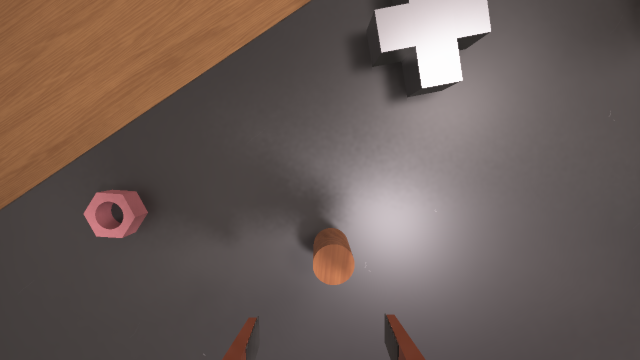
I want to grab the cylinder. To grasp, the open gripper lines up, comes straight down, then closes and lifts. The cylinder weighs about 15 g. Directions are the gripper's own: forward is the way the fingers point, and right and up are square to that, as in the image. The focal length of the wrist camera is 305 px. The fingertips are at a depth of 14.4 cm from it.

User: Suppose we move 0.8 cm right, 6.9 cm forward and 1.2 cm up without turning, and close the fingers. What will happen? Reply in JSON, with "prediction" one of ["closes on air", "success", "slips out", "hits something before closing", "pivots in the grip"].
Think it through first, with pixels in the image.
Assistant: Open fingertips: [290, 254] and [374, 253]
Their height above the table: 2.7 cm
Way in: clear.
The fingers overlap it by 1.5 cm from their tips.
Width at the pads: 2.6 cm
Once gripped, the pads press on it head-on.
Weight: about 15 g
Center of mass: [332, 253], 0.2 cm horizontally from the middle of where it's gripped
The pads can hold that.
Answer: {"prediction": "success"}
